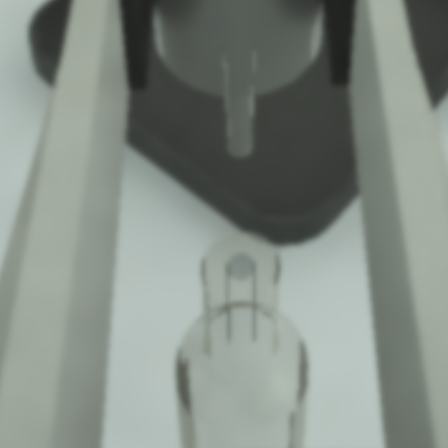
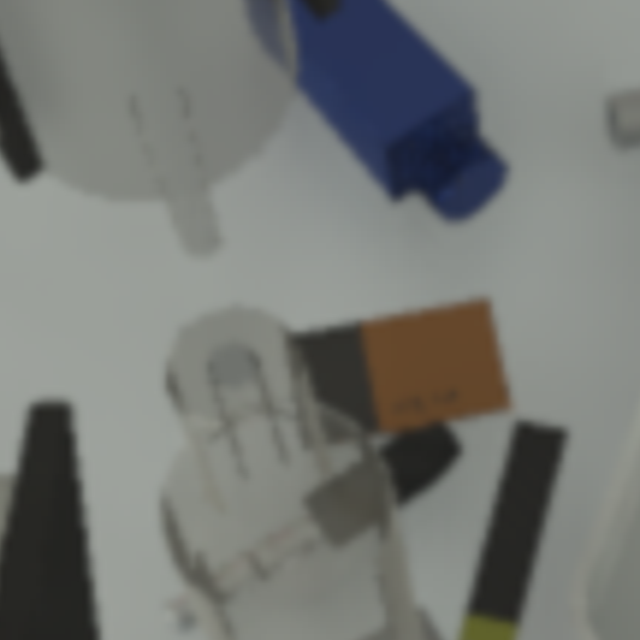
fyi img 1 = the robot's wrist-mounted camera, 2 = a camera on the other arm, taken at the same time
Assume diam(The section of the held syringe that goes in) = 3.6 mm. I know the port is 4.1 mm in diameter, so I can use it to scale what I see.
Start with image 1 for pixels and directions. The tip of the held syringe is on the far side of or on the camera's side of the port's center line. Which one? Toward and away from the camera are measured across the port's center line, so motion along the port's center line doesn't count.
far side
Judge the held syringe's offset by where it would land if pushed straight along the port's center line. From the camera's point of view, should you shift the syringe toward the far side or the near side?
The near side
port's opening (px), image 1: [240, 266]
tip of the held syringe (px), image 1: [240, 147]
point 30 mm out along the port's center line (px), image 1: [239, 133]
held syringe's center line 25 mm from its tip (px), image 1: [238, 13]
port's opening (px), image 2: [232, 365]
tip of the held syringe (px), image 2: [201, 241]
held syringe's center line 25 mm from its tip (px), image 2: [141, 48]
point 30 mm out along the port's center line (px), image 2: [173, 174]
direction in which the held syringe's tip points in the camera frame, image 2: [0.01, 0.43, 0.90]
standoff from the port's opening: 23.9 mm
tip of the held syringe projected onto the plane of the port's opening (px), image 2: [246, 387]
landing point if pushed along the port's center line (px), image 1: [241, 251]
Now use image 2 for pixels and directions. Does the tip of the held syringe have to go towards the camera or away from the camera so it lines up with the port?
away
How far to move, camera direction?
2.3 mm away from the camera.
